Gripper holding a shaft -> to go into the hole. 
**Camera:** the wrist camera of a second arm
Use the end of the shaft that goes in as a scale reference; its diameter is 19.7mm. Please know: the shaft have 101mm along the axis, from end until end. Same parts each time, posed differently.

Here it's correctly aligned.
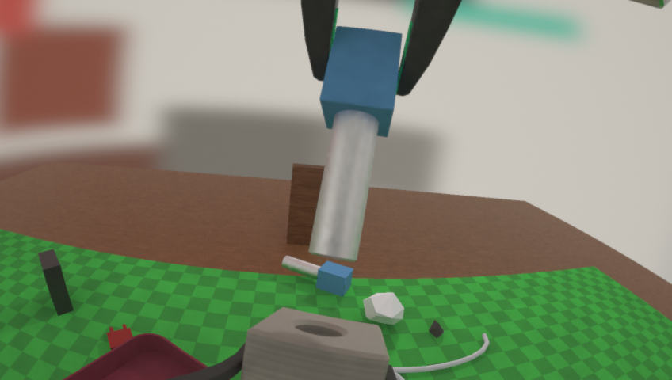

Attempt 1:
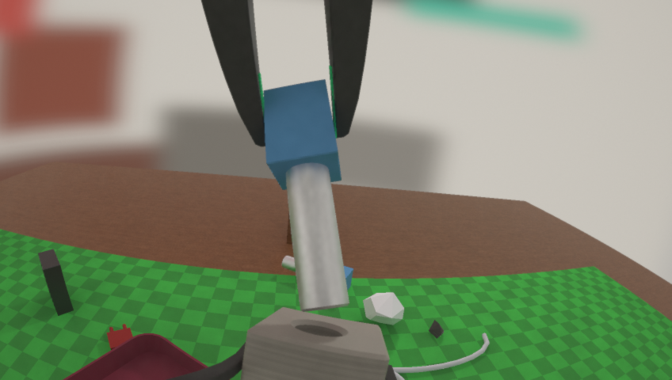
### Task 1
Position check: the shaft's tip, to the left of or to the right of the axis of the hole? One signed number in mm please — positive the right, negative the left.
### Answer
1

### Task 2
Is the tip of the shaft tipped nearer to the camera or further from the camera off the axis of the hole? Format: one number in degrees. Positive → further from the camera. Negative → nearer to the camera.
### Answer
-12
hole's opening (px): [319, 327]

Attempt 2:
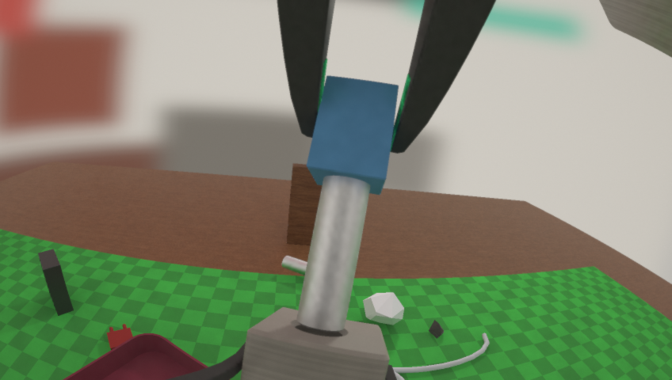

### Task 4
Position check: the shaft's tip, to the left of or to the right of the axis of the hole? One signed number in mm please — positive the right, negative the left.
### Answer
0

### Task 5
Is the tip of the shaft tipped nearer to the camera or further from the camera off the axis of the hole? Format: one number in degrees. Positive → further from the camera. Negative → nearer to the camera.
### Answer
0
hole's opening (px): [319, 327]
